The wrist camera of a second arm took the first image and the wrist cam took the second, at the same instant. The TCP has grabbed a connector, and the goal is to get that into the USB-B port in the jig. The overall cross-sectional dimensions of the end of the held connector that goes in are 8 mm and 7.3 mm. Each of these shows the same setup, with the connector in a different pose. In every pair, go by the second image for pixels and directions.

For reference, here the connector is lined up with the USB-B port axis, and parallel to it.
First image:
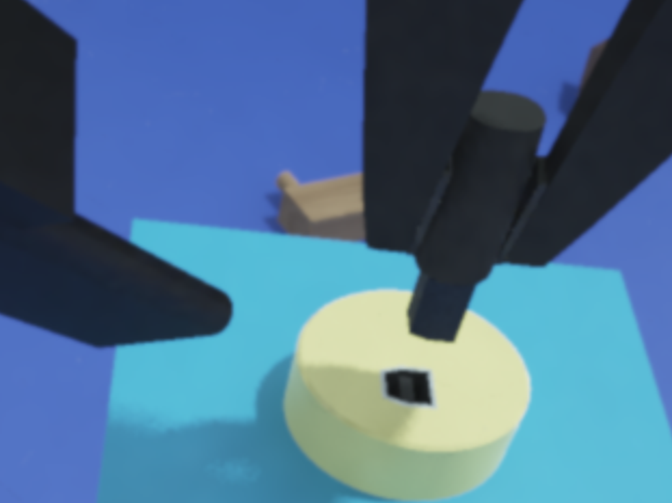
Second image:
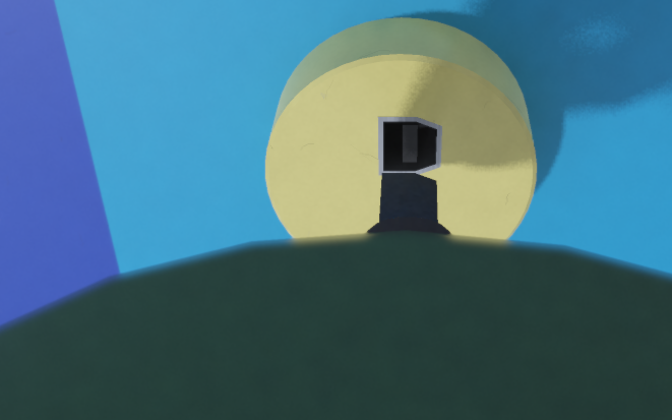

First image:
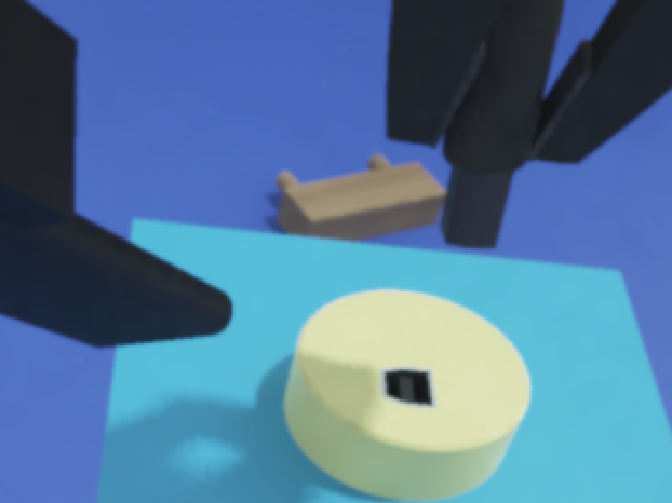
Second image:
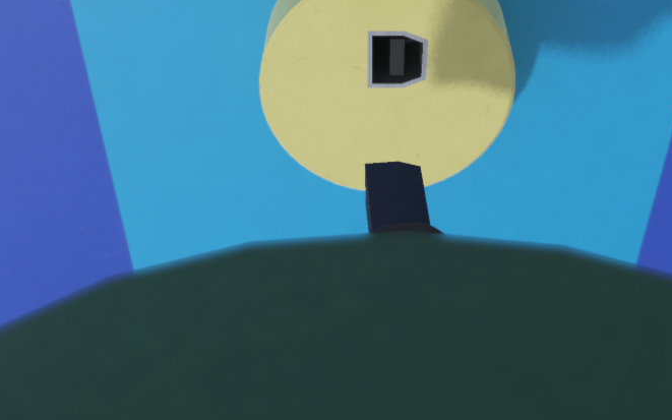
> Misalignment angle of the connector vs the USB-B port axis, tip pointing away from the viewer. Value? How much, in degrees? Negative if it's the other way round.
-9
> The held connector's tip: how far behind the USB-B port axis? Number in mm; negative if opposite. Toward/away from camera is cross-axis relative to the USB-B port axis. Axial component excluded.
2
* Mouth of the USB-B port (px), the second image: [397, 60]
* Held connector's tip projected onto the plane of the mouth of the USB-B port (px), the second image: [388, 69]

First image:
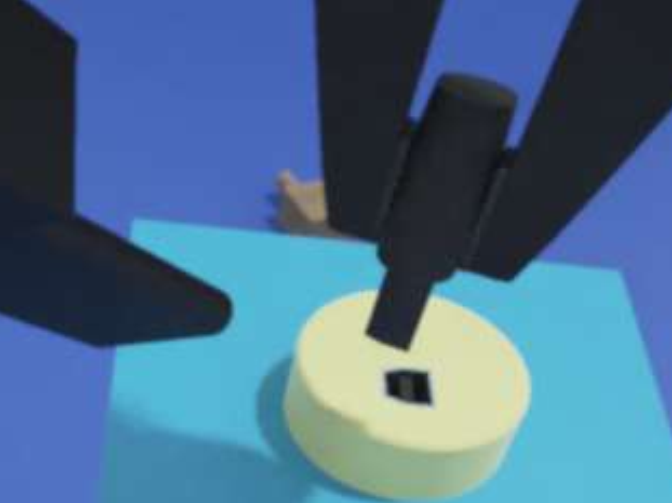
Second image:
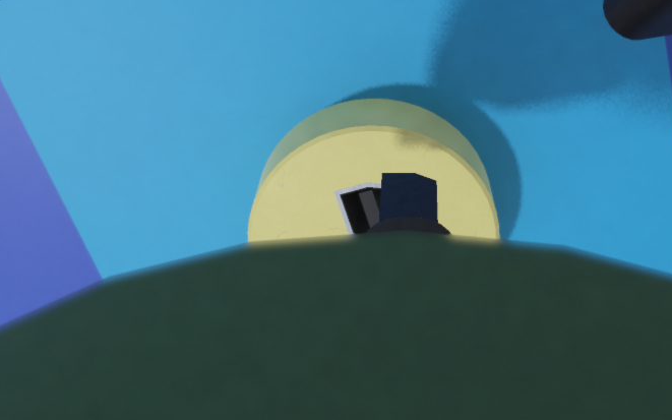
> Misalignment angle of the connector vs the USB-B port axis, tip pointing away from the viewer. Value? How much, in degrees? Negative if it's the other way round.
-9
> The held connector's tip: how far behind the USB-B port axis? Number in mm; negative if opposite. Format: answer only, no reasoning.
-11
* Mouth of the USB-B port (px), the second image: [371, 211]
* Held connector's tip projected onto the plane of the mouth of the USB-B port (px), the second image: [406, 146]

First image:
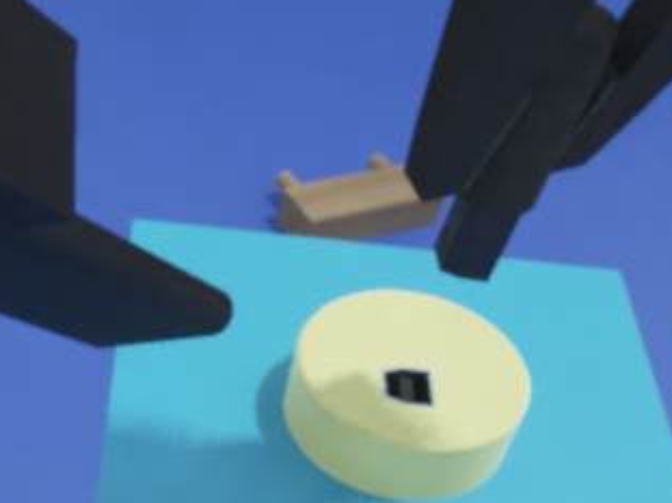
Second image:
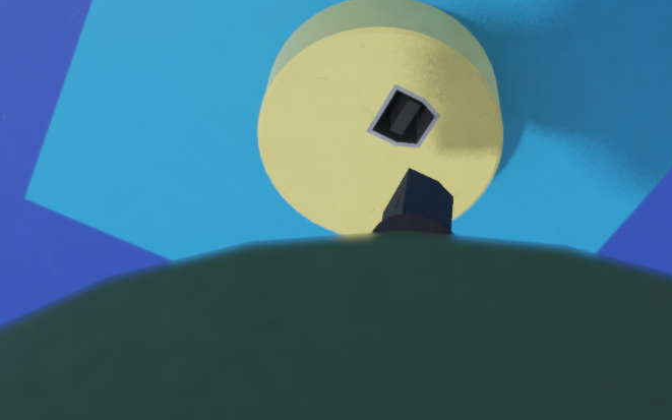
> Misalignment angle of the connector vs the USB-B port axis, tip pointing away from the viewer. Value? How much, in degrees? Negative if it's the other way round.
2
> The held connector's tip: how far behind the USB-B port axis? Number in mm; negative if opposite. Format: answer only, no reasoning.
-4
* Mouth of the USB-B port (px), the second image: [405, 120]
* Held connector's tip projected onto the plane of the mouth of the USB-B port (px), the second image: [419, 100]

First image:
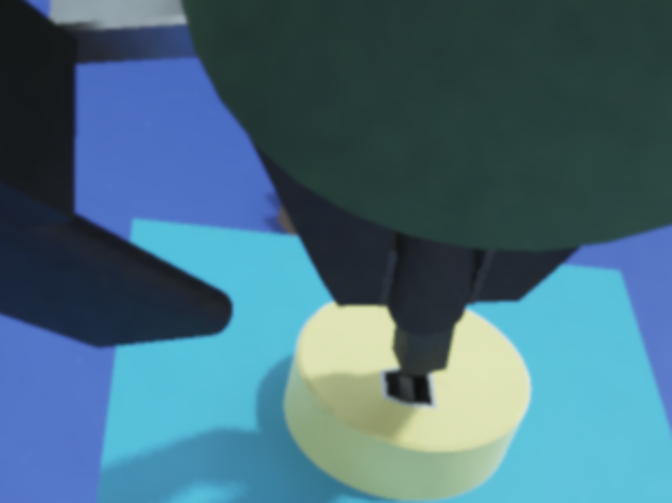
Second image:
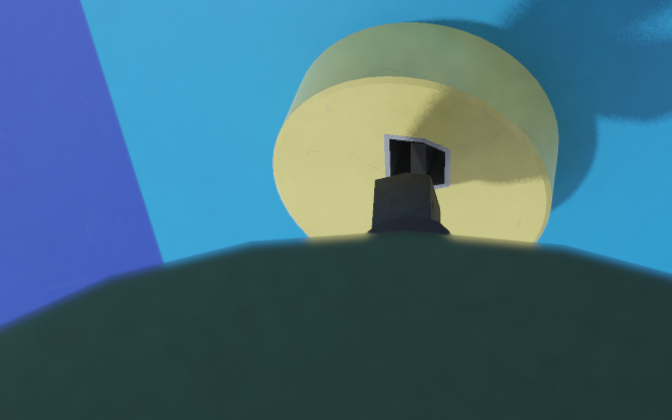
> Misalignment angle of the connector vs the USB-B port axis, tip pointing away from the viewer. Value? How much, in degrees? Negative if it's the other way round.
12
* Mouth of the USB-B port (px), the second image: [417, 164]
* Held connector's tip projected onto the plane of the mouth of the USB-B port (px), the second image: [417, 164]

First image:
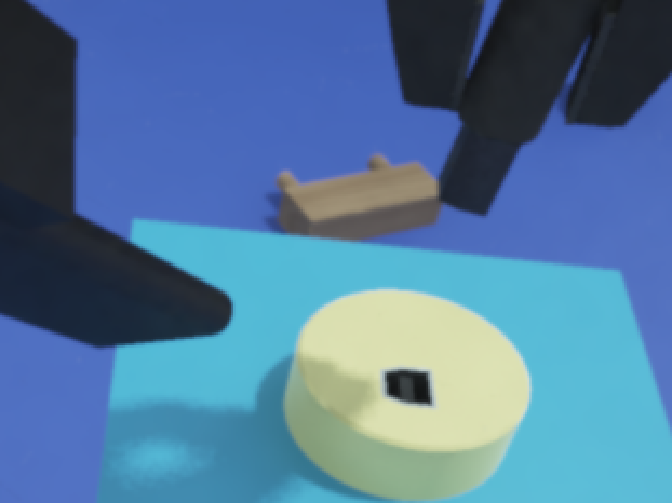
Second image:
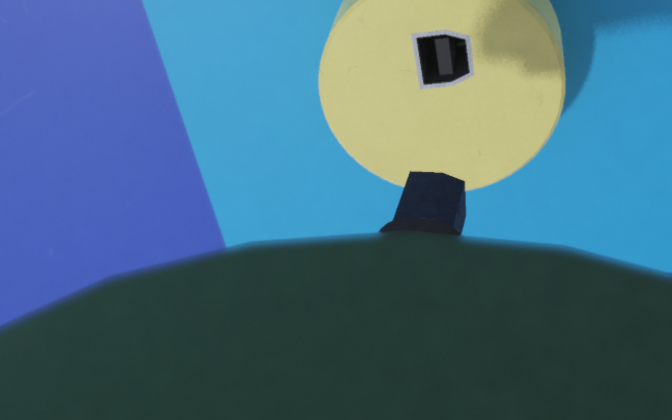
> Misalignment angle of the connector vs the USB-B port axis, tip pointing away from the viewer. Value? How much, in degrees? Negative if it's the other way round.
-1
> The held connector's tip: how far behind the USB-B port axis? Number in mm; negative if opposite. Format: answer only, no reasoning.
3
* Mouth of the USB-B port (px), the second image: [443, 58]
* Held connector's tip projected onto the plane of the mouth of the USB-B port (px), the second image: [452, 76]
